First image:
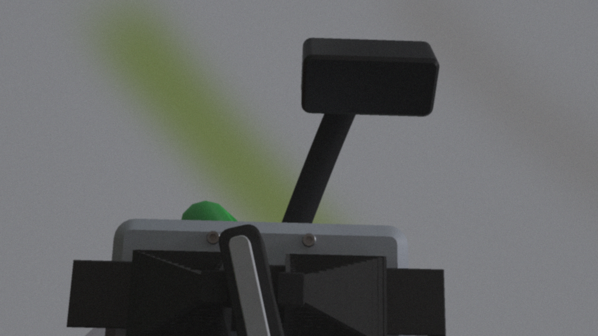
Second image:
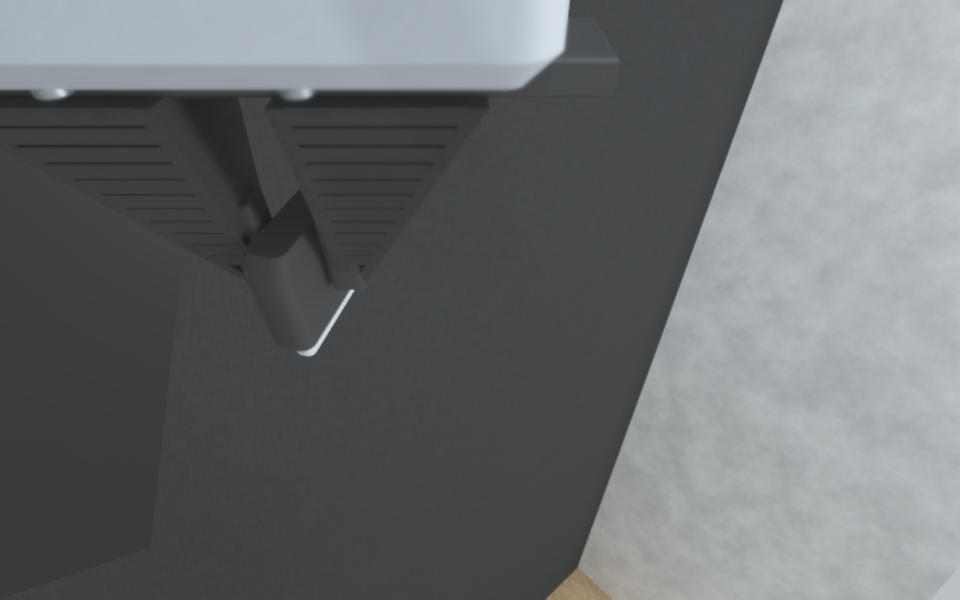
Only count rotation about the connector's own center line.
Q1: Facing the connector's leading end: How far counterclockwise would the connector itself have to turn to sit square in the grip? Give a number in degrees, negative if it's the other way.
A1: -14

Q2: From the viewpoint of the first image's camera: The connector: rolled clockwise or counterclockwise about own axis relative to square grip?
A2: Counterclockwise

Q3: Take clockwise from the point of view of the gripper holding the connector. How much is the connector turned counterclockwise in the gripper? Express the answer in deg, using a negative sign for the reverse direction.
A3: -14

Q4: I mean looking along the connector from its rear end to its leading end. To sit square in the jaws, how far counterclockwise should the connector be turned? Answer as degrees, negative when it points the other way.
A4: 14
